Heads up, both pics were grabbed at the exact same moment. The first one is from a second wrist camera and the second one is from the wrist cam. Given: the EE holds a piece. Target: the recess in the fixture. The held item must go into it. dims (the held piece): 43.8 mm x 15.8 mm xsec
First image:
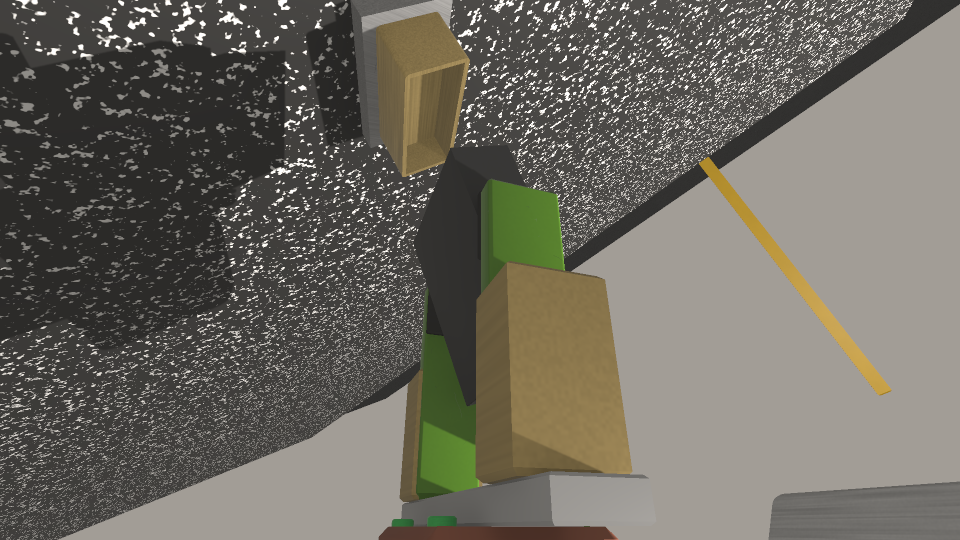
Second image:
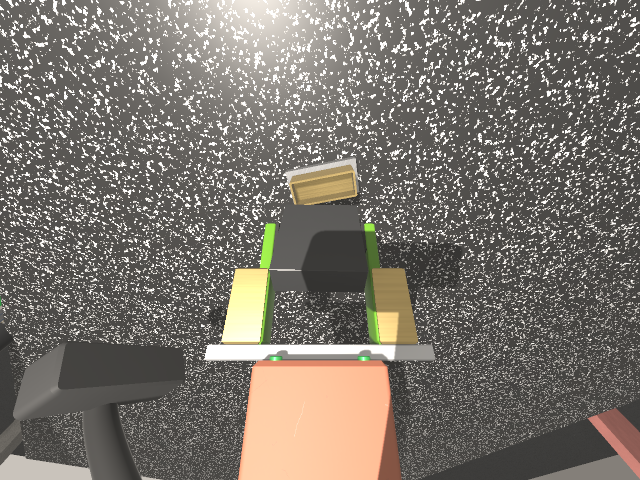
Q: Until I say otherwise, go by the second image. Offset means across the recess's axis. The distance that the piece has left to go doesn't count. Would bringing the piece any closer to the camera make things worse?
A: No
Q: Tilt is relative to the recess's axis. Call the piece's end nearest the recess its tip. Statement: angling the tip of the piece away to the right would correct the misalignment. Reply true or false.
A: false
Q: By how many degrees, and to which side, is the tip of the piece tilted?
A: 2° to the right
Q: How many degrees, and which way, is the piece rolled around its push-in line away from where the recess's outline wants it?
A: 11° clockwise.
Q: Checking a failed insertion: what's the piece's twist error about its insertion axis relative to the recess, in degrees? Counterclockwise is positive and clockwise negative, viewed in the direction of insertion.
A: -11°
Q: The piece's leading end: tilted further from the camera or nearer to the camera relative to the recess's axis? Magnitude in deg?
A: nearer, 11 degrees
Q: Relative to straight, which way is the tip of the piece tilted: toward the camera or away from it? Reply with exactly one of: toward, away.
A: toward
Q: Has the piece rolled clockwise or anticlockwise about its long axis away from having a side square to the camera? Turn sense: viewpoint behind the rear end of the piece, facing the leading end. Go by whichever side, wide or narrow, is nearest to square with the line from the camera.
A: anticlockwise
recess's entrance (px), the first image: (432, 125)
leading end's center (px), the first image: (454, 198)
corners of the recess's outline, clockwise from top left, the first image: (410, 78), (465, 62), (447, 159), (405, 174)
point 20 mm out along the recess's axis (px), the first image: (462, 175)
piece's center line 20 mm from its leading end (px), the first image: (478, 259)
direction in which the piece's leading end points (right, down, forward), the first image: [-0.33, -0.87, 0.37]
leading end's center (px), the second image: (320, 215)
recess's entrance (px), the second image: (323, 189)
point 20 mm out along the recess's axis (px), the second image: (324, 199)
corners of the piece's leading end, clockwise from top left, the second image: (285, 204), (356, 205), (353, 225), (288, 224)
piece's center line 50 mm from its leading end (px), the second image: (318, 276)
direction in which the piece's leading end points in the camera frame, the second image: [0.02, -0.66, 0.75]
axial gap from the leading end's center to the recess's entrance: 0.028 m
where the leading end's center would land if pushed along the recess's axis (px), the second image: (320, 199)
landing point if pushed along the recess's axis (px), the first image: (411, 124)
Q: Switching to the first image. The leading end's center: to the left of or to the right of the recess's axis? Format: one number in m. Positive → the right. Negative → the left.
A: -0.005
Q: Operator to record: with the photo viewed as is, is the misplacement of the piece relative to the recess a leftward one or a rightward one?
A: Leftward
